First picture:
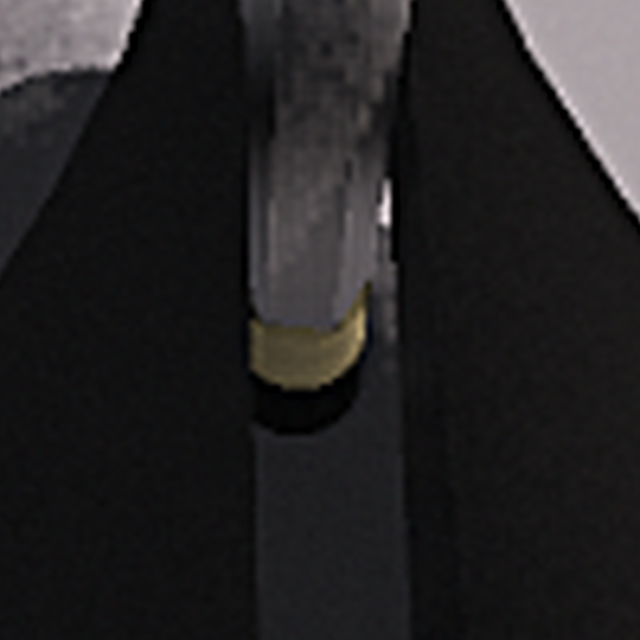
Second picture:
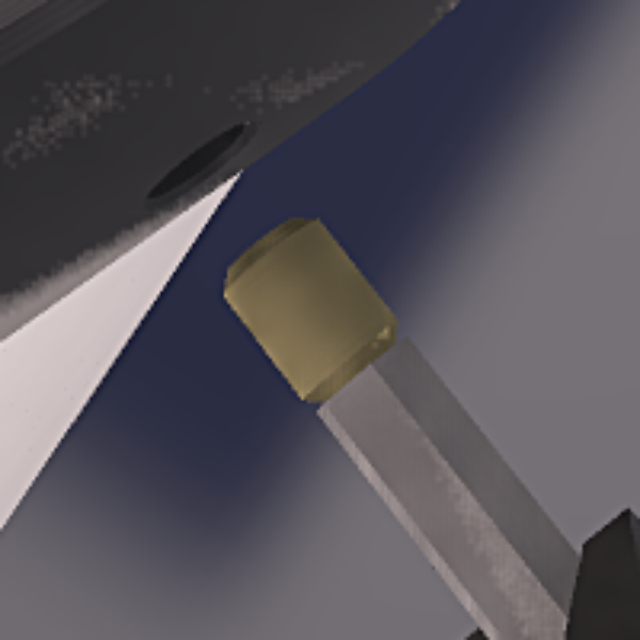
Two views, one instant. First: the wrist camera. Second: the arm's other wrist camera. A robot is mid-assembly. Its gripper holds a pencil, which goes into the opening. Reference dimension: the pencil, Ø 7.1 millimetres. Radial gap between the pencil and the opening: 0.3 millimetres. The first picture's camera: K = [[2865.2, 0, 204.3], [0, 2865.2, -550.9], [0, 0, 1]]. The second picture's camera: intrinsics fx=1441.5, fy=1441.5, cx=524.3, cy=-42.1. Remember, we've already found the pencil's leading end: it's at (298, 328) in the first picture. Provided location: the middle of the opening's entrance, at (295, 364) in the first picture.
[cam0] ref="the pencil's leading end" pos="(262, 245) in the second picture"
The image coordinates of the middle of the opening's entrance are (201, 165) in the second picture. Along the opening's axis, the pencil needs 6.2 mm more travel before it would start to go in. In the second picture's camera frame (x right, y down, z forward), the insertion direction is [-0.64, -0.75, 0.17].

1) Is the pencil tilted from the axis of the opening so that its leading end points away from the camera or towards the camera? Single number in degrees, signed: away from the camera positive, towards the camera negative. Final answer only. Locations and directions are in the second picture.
0
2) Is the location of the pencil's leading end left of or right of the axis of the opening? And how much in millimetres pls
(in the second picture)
0 mm
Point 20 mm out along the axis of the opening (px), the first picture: (305, 239)
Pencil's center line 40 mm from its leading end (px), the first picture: (323, 25)
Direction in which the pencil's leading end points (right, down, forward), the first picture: [0.00, 0.58, 0.82]
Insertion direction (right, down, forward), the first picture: [0.00, 0.58, 0.82]
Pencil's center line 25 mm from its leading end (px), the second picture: (526, 588)
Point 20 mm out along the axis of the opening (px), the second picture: (405, 430)
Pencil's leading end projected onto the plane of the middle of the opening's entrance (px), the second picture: (201, 165)
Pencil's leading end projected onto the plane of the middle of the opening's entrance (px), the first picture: (295, 364)
